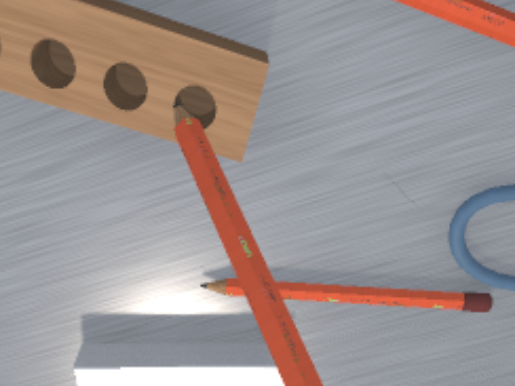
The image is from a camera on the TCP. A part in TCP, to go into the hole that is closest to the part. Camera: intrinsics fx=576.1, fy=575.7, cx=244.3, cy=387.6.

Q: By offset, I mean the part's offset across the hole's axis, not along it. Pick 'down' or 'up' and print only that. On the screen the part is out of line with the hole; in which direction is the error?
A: up
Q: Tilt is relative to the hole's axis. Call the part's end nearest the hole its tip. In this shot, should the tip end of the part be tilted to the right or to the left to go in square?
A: It should be tilted to the right.
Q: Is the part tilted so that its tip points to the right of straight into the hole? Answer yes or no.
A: no
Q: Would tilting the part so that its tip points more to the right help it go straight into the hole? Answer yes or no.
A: yes
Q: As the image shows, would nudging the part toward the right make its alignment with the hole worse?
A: No
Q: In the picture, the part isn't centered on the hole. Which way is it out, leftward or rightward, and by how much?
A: Leftward, 3.7 mm
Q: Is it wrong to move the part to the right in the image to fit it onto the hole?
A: No
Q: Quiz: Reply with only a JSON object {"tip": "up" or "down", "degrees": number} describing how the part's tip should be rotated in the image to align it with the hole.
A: {"tip": "down", "degrees": 25}
